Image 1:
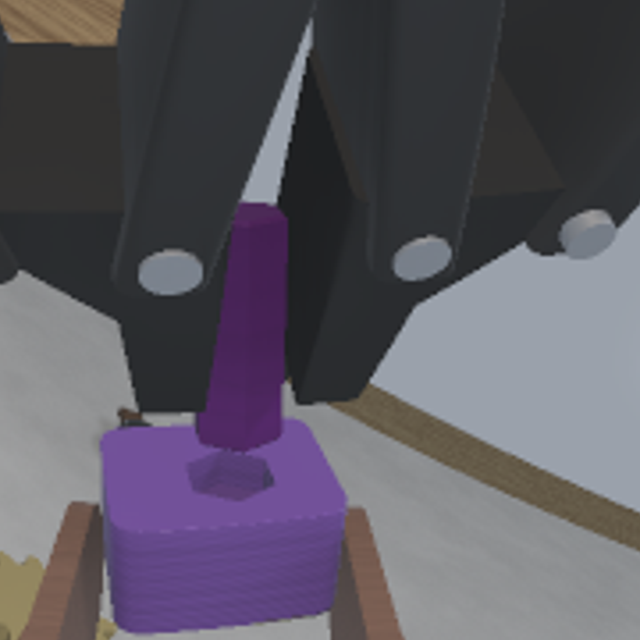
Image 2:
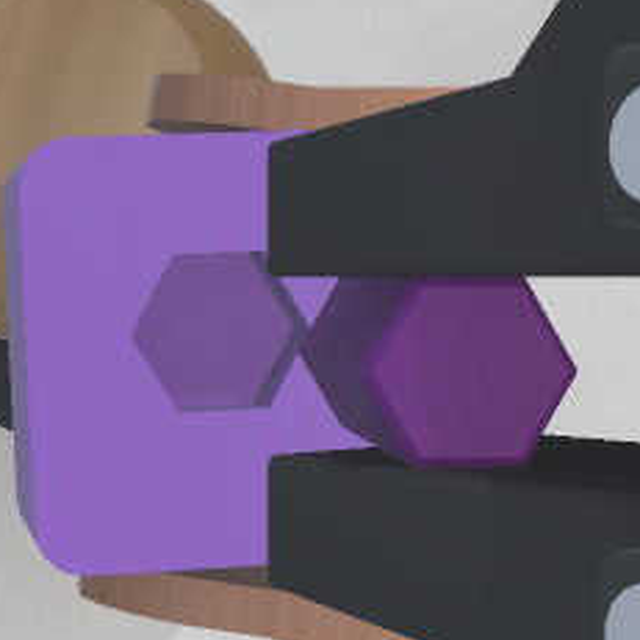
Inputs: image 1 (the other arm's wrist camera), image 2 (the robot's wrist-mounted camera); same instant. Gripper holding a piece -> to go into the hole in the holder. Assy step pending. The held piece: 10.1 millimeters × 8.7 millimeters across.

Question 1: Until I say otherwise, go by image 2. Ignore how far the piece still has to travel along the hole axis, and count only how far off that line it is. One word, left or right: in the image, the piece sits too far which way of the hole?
right
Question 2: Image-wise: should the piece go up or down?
Up
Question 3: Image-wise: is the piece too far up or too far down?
Too far down
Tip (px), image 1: (236, 433)
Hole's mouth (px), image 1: (229, 474)
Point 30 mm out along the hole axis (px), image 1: (239, 251)
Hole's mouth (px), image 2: (221, 332)
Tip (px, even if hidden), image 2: (383, 350)
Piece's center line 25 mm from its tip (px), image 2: (469, 372)
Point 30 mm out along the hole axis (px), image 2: (322, 346)
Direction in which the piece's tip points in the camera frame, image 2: [-0.07, -0.07, 1.00]
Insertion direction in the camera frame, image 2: [-0.15, -0.06, 0.99]
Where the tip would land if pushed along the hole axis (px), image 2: (340, 344)
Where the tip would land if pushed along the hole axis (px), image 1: (232, 512)
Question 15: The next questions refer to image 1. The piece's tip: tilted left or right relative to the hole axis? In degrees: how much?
Right, 1°
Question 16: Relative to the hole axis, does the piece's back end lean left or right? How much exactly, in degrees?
Left, 1°
